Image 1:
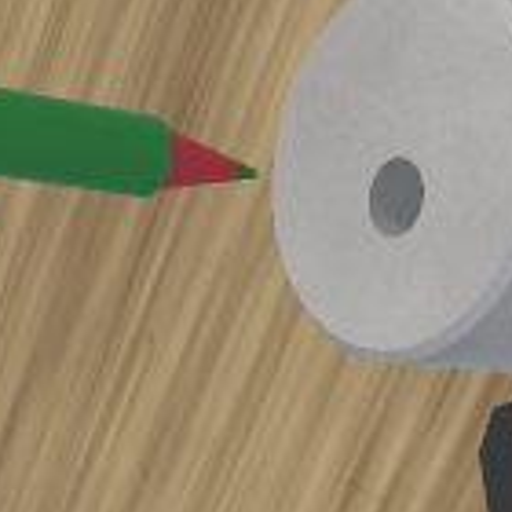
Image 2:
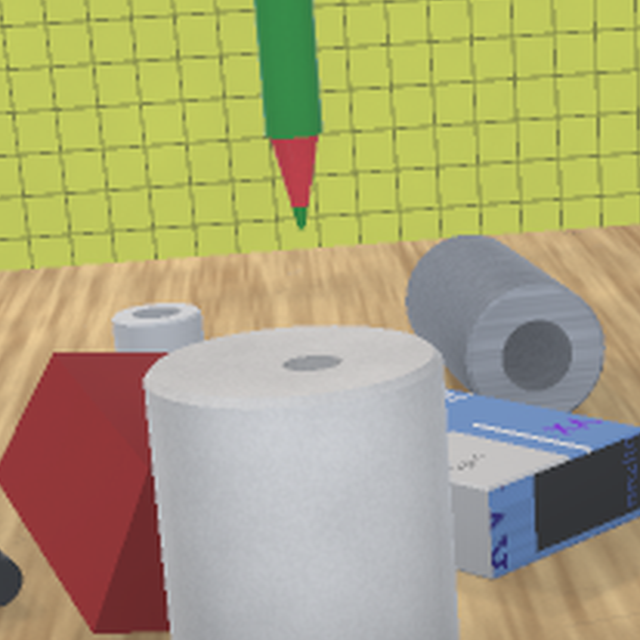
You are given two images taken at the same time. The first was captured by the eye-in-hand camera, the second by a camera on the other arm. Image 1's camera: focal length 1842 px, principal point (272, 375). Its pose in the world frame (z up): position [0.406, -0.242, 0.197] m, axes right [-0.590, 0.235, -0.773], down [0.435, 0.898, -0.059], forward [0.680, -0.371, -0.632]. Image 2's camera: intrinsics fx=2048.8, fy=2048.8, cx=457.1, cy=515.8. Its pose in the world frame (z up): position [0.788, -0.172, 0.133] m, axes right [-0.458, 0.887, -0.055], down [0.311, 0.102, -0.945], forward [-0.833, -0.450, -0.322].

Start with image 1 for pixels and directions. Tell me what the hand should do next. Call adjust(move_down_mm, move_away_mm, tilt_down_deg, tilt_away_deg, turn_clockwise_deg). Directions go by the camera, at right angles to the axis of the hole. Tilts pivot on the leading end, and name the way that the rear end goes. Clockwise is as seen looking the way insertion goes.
adjust(0.0, 0.1, 0, 0, 0)

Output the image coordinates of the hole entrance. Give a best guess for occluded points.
(395, 197)

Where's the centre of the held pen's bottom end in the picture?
(255, 174)

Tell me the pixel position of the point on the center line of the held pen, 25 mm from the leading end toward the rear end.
(57, 141)

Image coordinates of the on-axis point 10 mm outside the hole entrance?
(329, 186)

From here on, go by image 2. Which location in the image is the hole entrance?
(312, 363)

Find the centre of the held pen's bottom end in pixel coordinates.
(301, 229)

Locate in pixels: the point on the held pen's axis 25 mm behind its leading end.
(288, 58)

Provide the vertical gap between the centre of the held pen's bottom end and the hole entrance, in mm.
20.5 mm

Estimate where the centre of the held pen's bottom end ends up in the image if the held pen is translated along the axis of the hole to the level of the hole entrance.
(312, 362)

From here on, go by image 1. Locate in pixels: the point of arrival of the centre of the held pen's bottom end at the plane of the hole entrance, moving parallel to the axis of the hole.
(396, 197)
